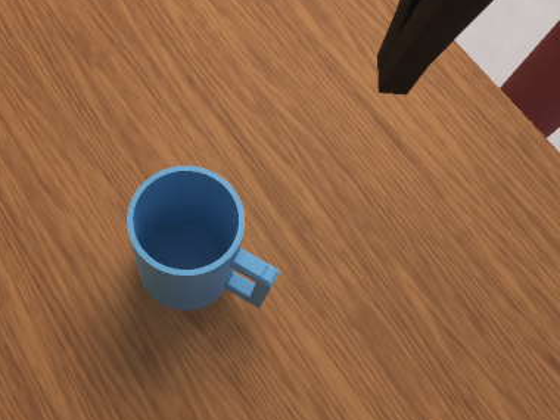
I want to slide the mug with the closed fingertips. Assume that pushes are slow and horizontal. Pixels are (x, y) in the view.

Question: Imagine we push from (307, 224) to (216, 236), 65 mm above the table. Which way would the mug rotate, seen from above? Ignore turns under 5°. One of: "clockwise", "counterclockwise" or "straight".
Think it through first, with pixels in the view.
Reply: In the view, it goes mostly left.
The center of mass is at (194, 251). Projected to the push's height, it's at (194, 238).
The push's line passes through the center of mass.
Pushing left, through the center of mass, slides it with almost no turn.
Answer: straight
